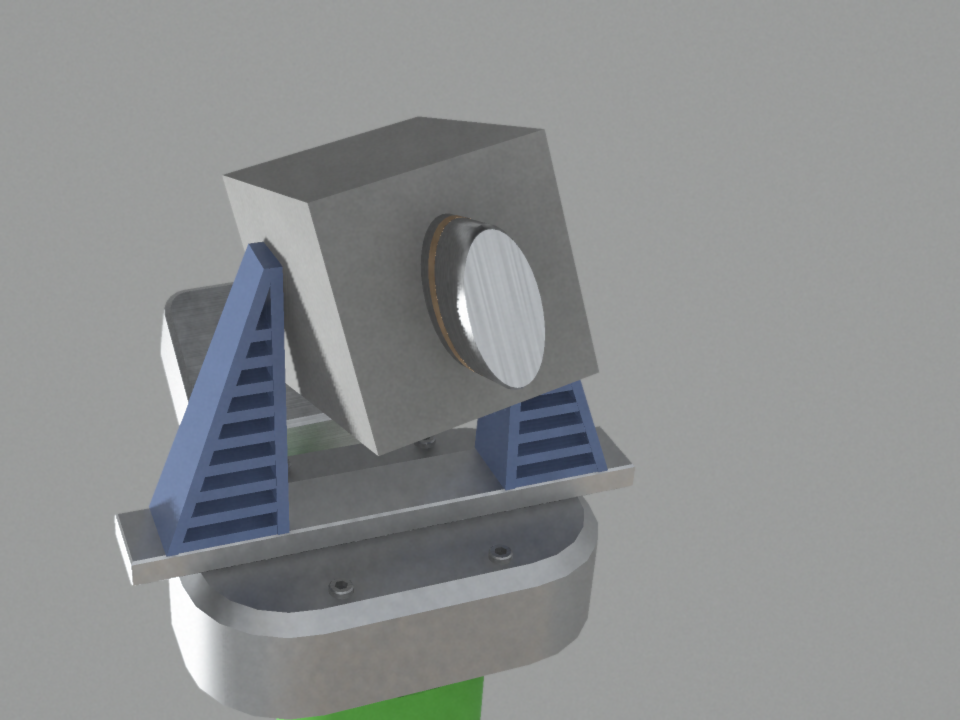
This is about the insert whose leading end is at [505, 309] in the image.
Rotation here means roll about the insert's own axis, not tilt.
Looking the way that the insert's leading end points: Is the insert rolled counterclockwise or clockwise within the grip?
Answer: clockwise
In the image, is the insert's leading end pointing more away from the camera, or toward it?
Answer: toward
